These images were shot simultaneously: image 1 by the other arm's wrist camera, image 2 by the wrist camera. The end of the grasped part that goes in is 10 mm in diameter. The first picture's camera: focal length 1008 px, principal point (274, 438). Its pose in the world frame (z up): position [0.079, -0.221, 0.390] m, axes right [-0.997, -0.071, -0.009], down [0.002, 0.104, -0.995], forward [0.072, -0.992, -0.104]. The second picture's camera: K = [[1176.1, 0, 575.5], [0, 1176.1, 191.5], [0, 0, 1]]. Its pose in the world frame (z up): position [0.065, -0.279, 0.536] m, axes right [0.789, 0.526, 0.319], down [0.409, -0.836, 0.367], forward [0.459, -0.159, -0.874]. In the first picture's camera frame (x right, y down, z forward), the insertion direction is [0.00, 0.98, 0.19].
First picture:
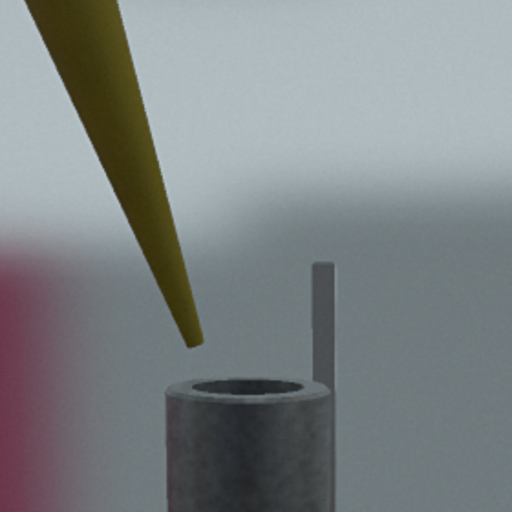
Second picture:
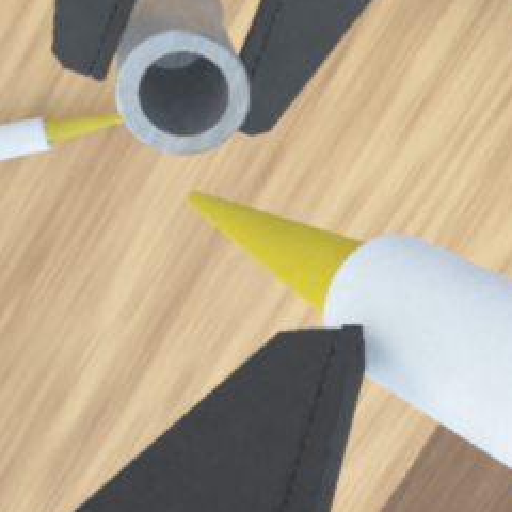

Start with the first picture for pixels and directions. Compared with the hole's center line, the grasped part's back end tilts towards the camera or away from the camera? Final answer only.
Towards

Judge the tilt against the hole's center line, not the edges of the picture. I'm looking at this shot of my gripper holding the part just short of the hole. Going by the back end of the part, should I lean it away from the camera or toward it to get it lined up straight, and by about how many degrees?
Away from the camera, 10°

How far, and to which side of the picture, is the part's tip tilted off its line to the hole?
18° to the right

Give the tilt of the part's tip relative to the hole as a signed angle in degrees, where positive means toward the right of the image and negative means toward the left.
+18°

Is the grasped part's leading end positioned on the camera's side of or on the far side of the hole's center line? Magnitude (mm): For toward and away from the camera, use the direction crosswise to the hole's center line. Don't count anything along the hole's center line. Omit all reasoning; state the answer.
11.8 mm to the far side

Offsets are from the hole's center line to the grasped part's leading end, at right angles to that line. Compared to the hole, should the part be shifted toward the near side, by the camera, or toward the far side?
Toward the near side, 11.8 mm.

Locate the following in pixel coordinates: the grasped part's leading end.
(195, 344)

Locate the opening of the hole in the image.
(248, 386)

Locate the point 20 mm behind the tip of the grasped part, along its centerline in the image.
(130, 163)

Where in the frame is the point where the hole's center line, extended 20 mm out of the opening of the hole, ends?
(247, 175)

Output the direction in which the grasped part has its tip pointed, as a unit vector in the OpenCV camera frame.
[0.30, 0.89, 0.35]

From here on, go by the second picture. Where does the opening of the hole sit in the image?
(184, 94)

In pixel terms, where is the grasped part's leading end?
(194, 198)

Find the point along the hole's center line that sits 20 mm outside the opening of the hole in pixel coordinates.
(193, 132)

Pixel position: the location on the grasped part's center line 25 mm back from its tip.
(288, 248)

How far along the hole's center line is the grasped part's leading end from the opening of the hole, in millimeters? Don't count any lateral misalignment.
3.0 mm

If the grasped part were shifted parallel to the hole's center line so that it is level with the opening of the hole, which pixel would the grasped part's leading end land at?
(193, 191)

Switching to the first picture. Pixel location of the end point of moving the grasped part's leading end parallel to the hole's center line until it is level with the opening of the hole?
(196, 372)
